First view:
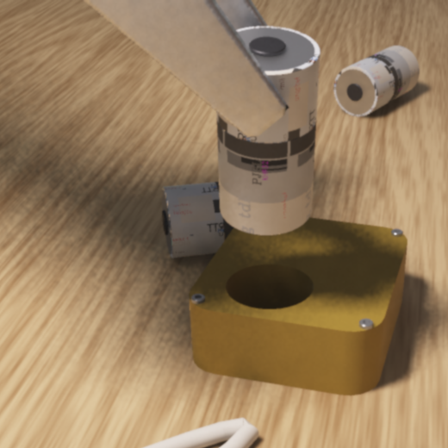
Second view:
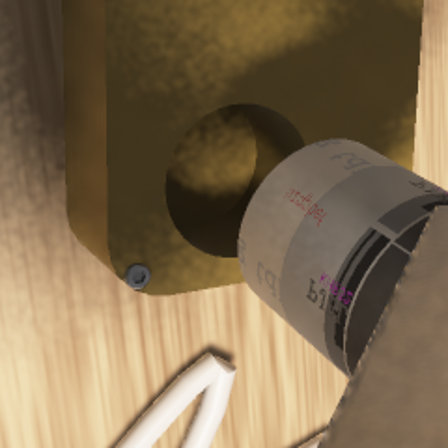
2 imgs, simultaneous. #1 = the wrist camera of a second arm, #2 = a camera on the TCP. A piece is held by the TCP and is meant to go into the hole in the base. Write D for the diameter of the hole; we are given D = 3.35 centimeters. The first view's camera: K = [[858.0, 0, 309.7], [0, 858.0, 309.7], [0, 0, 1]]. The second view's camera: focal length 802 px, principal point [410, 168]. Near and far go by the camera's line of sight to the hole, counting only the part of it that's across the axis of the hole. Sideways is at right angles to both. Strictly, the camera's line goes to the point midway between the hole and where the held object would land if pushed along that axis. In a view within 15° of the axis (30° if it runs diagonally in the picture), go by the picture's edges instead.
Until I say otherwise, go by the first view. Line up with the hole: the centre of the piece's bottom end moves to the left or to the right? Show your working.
Leading end at [265, 207], hole at [269, 285]
Gap along the axis ≈ 33.0 mm
Pushed straight in, it lands at [266, 286]
Its miss has a component of 3.3 px to the left
Scale that way ≈ 2.63 px/mm
Offset = 3.3 / 2.63 = 1.3 mm
Answer: Right
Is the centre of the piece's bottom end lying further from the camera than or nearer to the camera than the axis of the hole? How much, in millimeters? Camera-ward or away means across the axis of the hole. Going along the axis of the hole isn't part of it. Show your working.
The first view: leading end at [265, 207], hole at [269, 285]
The second view: leading end at [319, 224], hole at [242, 181]
Let g be the gap along the axis, d the offset away from the first view's camera, and s the offset to the right in the first view
s ≈ -1.3 mm
In the first view it looks 28.1 mm out along the axis: 0.86 g + 0.51 d = 28.1
In the second view it looks 15.6 mm out along the axis: 0.49 g - 0.6 d + 0.64 s = 15.6
Solving: g = 33.0 mm, d = -0.5 mm
Answer: Nearer, 0.5 mm
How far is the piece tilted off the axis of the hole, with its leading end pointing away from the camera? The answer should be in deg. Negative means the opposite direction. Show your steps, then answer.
If it were straight, the piece would be seen about 64° from end-on
It's seen about 54° from end-on
Its back end leans 64 - 54 = 10° nearer to the camera, so its leading end points further from the camera
Answer: 10
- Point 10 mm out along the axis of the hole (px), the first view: [269, 262]
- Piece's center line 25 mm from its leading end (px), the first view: [266, 148]
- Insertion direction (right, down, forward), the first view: [-0.02, 0.84, 0.54]
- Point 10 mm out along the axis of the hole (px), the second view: [264, 191]
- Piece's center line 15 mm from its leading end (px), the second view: [369, 260]
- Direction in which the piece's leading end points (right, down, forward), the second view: [-0.64, -0.35, 0.69]
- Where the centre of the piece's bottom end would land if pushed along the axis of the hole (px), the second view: [237, 186]
